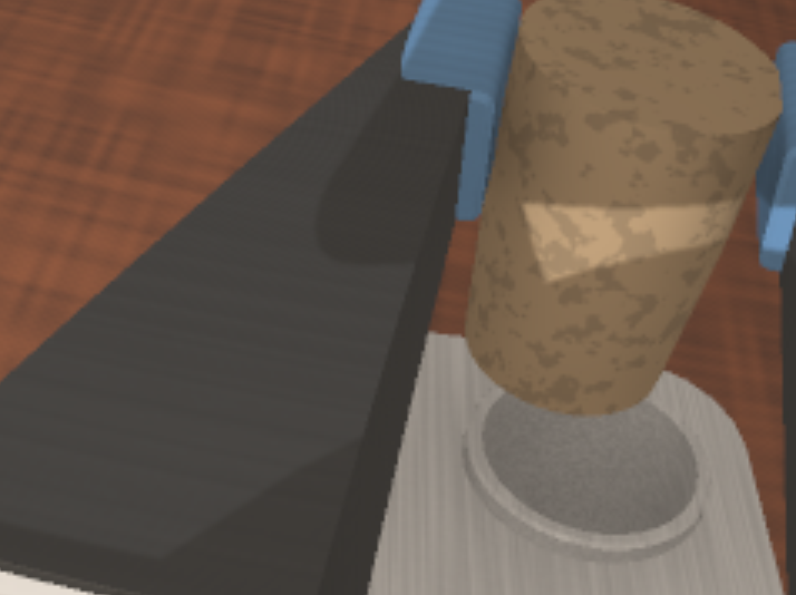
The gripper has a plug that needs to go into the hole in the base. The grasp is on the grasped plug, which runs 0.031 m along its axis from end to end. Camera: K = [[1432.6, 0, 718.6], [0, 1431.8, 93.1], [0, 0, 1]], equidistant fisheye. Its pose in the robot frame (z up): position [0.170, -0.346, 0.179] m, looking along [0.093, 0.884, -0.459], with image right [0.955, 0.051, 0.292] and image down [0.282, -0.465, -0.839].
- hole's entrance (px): [591, 451]
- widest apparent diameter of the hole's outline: 222 px
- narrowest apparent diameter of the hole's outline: 148 px
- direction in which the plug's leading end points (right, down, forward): [-0.29, 0.84, 0.46]
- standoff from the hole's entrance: 11.7 mm
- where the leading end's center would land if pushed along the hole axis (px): [535, 434]
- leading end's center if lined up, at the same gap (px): [622, 363]
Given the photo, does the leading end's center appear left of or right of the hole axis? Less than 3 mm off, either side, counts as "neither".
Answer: left
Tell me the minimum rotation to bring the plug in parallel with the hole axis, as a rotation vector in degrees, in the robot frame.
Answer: [0, 0, 0]
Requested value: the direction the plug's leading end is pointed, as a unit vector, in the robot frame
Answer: [0.00, 0.00, -1.00]
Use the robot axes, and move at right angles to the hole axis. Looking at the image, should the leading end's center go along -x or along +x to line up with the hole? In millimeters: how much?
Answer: +x, 5.6 mm
